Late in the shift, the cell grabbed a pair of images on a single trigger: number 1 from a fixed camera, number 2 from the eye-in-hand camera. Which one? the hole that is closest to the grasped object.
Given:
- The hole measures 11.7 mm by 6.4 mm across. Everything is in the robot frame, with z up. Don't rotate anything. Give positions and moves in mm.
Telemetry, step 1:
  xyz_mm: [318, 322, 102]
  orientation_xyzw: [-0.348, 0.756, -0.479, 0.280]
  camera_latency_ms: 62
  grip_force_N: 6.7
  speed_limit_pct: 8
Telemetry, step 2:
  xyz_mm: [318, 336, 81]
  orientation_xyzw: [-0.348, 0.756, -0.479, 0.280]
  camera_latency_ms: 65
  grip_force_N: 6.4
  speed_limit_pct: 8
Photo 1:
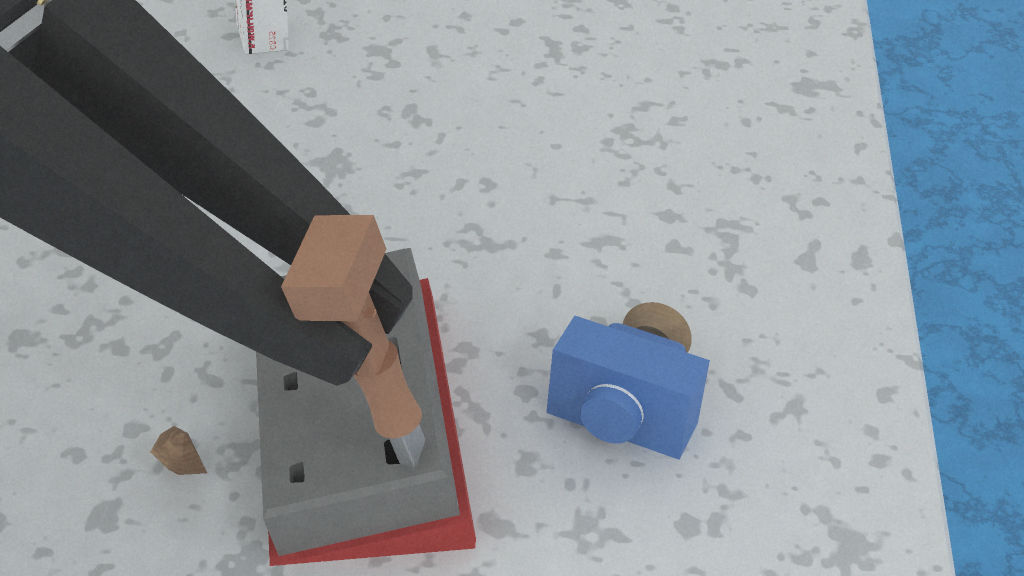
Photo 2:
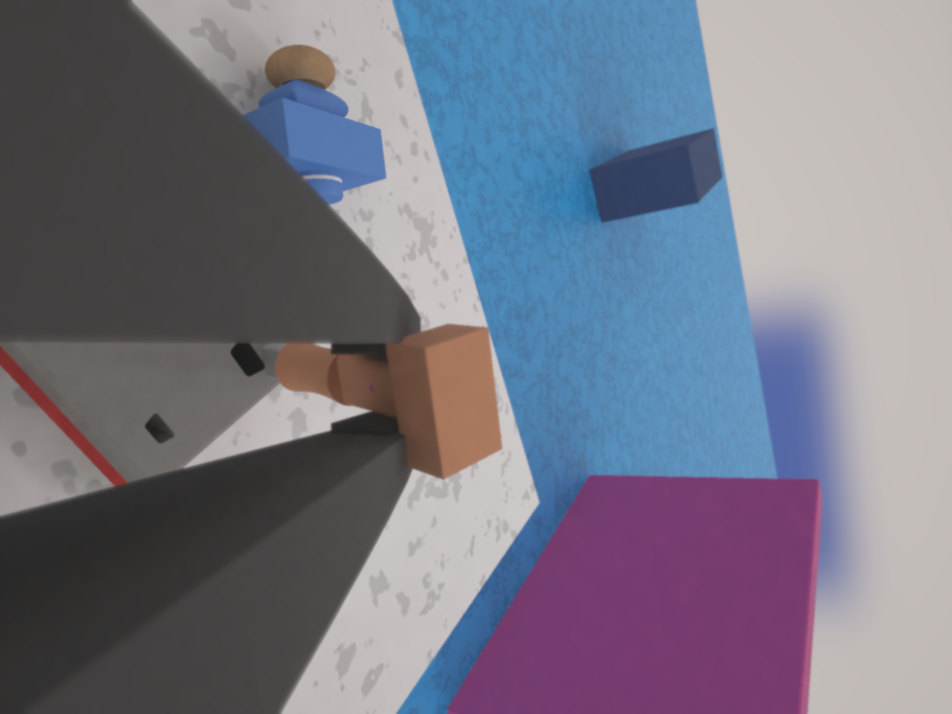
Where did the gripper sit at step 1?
[318, 322, 102]
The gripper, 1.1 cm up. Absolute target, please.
[318, 336, 92]
